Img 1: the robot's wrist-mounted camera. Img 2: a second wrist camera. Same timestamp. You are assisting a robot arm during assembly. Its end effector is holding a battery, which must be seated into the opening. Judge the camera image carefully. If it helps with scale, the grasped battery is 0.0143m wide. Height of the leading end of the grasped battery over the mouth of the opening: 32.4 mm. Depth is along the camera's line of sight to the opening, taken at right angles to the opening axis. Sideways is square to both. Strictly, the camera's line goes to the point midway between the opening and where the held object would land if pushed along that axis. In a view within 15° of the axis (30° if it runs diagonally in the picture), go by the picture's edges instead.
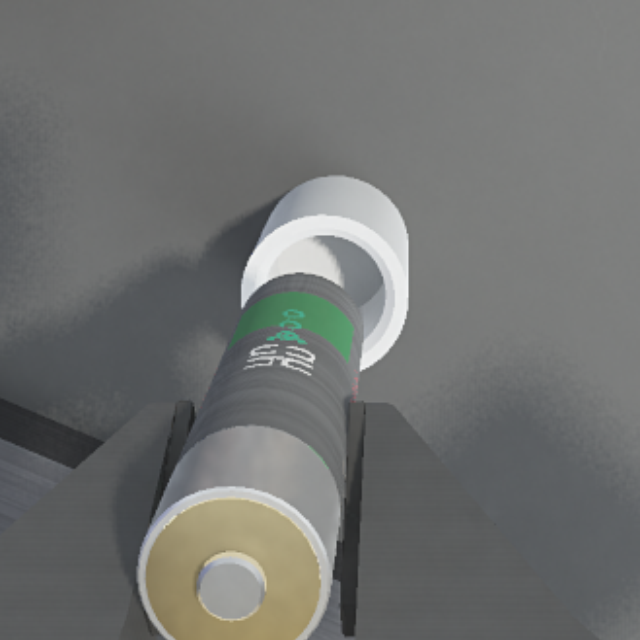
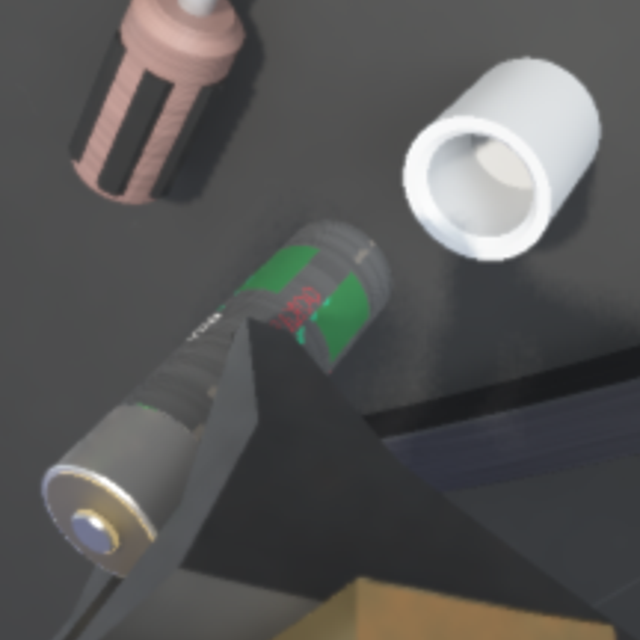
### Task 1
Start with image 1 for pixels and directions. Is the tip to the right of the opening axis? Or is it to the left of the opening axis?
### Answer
Left
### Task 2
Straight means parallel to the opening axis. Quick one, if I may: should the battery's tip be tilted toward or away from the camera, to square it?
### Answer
Away
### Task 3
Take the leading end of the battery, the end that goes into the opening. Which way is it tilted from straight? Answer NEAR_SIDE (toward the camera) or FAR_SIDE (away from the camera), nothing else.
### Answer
NEAR_SIDE
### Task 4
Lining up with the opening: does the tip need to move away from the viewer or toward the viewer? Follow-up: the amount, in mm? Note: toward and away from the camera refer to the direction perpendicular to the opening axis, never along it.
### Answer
5.8 mm away
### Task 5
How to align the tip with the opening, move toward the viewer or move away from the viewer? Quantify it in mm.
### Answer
5.8 mm away
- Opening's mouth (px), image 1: (324, 297)
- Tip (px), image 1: (301, 332)
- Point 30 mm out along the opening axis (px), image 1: (306, 375)
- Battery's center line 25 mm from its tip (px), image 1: (274, 429)
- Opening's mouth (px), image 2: (475, 190)
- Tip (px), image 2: (341, 268)
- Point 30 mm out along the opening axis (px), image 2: (387, 289)
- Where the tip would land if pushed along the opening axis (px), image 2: (444, 164)
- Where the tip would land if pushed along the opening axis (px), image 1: (321, 255)
